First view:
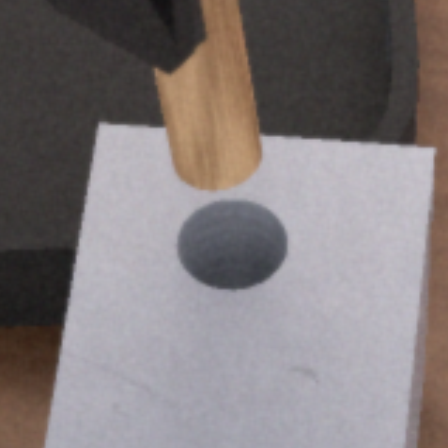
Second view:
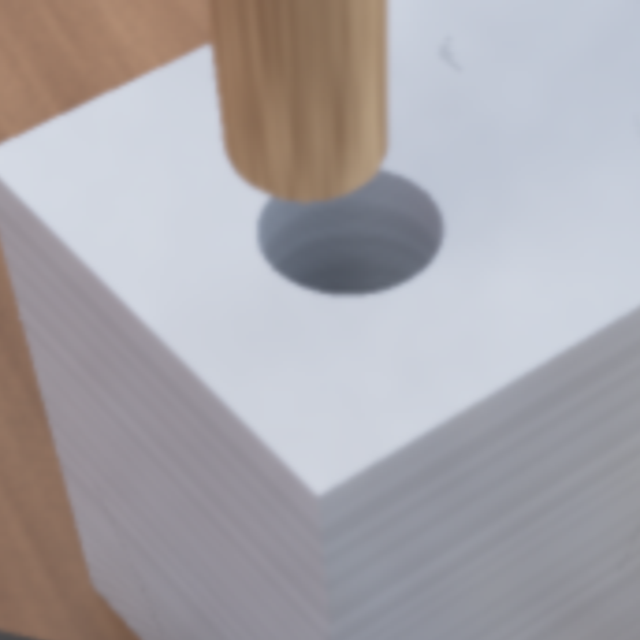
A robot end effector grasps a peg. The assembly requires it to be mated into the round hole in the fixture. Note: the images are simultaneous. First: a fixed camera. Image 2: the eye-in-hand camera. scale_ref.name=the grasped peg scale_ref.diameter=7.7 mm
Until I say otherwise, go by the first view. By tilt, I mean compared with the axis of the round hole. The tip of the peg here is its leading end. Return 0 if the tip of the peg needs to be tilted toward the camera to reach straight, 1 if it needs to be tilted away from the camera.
1
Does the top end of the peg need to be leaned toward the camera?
Yes
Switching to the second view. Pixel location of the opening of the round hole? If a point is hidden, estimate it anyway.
[350, 229]
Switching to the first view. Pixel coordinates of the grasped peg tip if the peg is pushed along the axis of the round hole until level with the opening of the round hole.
[220, 213]
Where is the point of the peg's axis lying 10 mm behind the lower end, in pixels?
[203, 80]
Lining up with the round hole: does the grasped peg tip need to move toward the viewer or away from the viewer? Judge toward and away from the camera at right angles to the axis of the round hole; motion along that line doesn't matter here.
toward
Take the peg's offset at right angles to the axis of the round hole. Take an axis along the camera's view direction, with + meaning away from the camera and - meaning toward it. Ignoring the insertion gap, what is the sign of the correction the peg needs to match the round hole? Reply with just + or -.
-
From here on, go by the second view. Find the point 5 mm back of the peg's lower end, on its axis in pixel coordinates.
[301, 61]
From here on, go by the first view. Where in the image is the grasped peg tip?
[218, 162]
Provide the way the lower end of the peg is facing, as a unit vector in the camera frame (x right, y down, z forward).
[0.14, 0.57, 0.81]
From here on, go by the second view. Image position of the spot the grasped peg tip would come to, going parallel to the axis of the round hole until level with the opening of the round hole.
[316, 271]
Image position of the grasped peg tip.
[307, 149]
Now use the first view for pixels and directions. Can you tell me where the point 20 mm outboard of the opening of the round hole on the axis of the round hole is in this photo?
[226, 96]
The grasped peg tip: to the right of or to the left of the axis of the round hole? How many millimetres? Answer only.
left, 1 mm
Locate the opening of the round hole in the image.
[232, 244]
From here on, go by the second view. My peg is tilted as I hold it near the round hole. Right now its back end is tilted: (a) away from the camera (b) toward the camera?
b
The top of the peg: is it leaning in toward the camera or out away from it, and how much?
In toward the camera, 7 degrees
